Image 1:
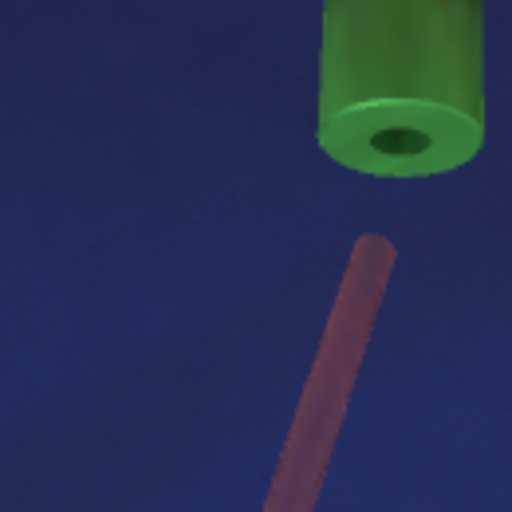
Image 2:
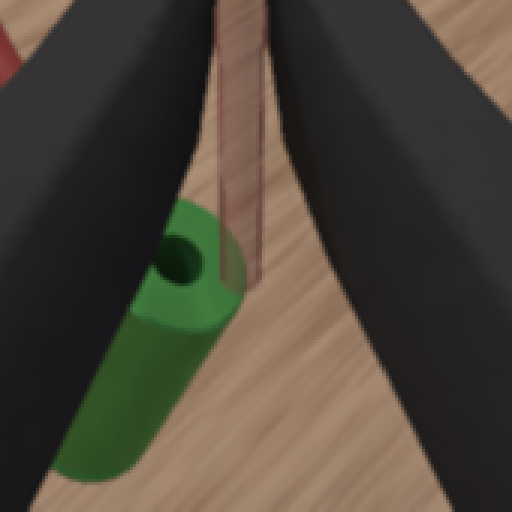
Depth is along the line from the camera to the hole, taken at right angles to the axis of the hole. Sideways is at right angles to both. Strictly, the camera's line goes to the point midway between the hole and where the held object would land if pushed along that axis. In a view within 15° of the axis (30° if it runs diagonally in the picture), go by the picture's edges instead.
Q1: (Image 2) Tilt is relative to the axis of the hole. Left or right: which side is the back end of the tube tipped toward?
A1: Left
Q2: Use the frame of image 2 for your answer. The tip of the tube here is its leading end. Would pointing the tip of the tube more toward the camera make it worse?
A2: No
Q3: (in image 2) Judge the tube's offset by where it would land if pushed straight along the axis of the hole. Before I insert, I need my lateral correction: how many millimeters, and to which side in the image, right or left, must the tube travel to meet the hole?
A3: 7 mm, left
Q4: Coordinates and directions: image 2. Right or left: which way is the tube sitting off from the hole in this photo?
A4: right
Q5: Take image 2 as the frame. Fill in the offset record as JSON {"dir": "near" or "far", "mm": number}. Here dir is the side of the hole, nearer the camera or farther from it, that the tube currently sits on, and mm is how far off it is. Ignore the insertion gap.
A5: {"dir": "near", "mm": 4}
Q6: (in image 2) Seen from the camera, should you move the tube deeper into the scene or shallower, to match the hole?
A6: Deeper
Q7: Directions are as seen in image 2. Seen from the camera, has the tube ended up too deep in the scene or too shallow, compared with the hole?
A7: Too shallow
